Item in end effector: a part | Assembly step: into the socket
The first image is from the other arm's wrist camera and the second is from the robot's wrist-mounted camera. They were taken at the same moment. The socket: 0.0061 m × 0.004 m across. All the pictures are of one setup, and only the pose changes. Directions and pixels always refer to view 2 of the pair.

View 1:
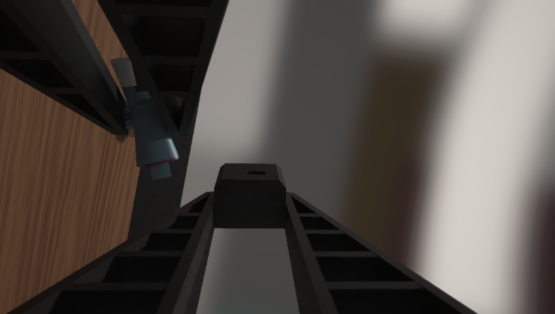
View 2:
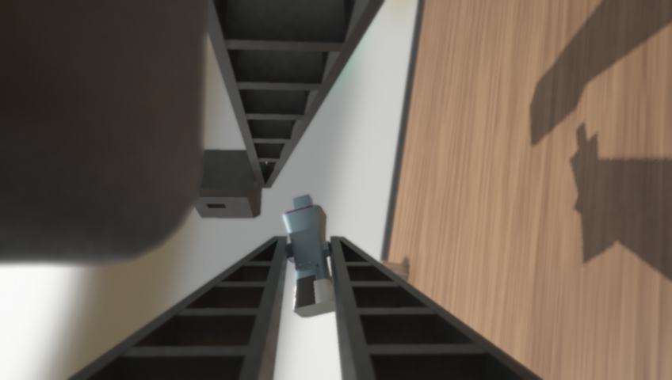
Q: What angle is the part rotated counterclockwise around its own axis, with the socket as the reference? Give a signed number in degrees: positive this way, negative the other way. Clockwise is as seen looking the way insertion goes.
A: +17

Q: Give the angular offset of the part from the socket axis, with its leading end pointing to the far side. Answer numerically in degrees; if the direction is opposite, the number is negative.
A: +9

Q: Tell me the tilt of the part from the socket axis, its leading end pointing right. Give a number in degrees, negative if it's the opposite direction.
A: -7

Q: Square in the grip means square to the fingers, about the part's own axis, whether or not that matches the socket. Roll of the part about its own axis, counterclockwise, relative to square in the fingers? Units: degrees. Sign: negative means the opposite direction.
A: +18

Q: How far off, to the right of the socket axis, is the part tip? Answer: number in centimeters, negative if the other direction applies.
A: +2.7

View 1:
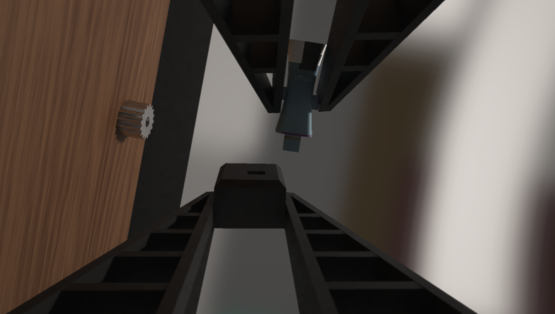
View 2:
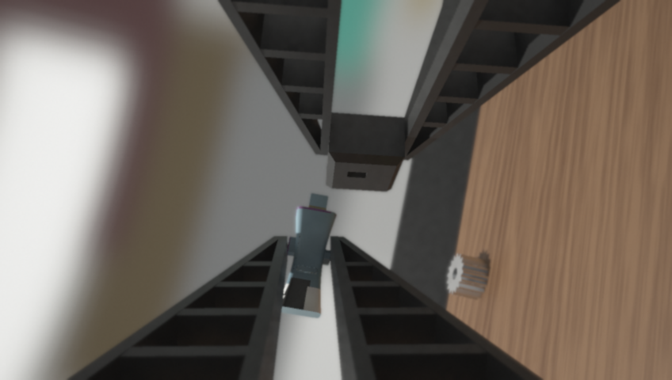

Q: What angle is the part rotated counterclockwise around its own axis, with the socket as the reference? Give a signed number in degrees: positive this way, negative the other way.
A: -3

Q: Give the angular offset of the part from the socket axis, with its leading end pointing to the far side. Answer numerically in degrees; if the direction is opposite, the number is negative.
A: 0

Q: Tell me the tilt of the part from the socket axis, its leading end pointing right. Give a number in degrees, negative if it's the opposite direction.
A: +6

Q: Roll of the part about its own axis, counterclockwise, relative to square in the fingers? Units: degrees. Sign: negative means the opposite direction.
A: -3

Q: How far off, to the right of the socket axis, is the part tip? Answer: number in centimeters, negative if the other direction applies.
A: -1.1

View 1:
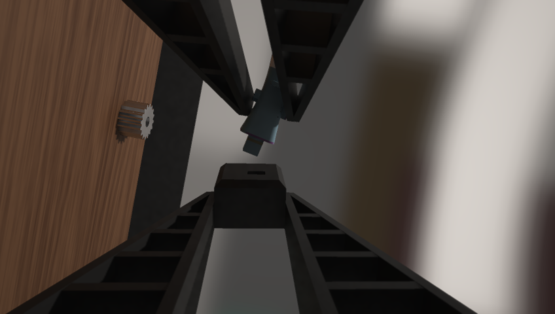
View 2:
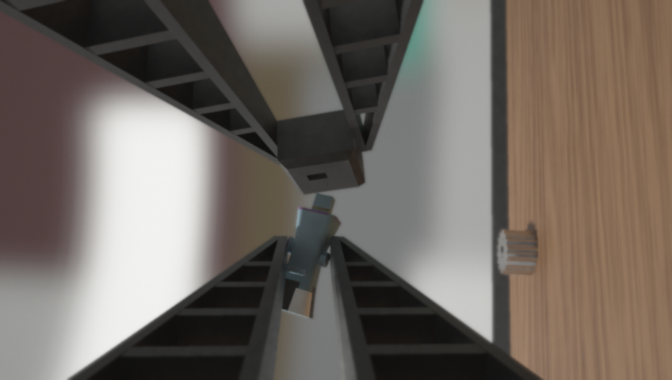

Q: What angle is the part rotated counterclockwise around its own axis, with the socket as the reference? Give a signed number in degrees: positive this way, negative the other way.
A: 0

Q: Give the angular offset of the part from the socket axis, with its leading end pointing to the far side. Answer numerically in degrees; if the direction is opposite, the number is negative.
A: -7

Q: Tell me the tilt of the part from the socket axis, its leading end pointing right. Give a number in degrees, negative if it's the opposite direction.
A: +20

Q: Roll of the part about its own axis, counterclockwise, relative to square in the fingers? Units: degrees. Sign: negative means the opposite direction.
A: +16

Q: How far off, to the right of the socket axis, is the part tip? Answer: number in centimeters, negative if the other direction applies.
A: +0.2
